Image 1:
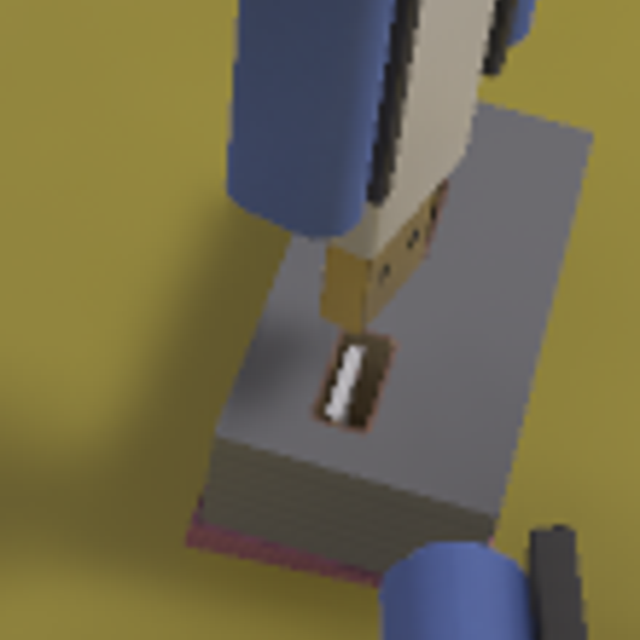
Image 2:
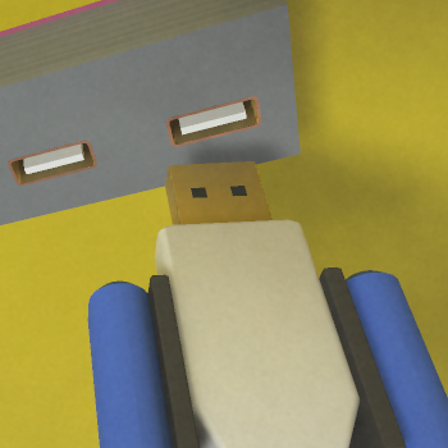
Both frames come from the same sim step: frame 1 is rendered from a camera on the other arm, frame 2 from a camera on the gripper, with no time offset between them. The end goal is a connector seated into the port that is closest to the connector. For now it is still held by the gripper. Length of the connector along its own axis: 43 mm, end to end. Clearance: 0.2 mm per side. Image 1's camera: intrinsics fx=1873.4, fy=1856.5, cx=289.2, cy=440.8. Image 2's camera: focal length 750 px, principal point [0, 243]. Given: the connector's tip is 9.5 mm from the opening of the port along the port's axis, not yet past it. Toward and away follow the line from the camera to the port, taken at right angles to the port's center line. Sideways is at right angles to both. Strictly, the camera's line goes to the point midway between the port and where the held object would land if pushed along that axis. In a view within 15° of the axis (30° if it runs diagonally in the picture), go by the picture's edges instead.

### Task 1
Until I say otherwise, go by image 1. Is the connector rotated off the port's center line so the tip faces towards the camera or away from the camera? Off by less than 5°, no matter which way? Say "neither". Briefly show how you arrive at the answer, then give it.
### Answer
If it were straight, the connector would be seen about 46° from end-on
It's seen about 46° from end-on
Its rear end leans 46 - 46 = 0°
=> neither
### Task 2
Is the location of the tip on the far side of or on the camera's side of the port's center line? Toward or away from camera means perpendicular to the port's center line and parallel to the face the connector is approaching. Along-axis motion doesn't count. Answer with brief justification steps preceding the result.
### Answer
Image 1: tip at [370, 290], port at [355, 378]
Image 2: tip at [208, 173], port at [213, 122]
Let g be the gap along the axis, d the offset away from image 1's camera, and s the offset to the right in image 1
s ≈ -0.5 mm
In image 1 it looks 8.3 mm out along the axis: 0.68 g + 0.73 d = 8.3
In image 2 it looks -2.5 mm across the axis (right is positive): -1.0 d - 0.01 s = -2.5
Solving: g = 9.5 mm, d = 2.5 mm
=> far side
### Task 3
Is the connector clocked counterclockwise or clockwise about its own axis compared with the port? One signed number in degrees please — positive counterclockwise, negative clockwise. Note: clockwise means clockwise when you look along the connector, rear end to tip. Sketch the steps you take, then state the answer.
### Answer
Across its tip, its midline runs from [349, 280] to [391, 300]
Matched to the port, that would run from [346, 284] to [394, 295]
So it's rolled about 16° clockwise
=> -16
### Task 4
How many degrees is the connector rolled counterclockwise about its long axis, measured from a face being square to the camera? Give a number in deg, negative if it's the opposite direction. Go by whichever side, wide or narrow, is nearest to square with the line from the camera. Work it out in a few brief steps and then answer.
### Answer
Across its tip, its midline runs from [349, 280] to [391, 300]
Square to the camera, that would run from [346, 286] to [394, 293]
So it's rolled about 23° clockwise
=> -23
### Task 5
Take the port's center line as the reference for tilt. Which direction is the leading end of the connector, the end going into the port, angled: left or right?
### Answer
right
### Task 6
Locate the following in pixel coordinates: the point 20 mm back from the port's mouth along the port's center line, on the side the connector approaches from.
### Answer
[391, 227]
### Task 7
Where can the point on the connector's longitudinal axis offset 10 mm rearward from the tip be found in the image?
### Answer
[383, 209]
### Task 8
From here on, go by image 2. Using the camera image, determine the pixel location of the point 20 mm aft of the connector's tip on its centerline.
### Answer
[237, 287]
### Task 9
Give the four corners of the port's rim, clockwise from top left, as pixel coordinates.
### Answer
[168, 120], [254, 98], [258, 123], [174, 145]
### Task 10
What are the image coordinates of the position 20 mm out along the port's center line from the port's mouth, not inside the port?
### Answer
[240, 219]
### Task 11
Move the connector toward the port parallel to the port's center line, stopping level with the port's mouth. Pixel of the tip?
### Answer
[197, 130]
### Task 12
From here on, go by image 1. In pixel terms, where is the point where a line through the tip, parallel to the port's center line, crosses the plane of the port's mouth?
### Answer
[354, 359]
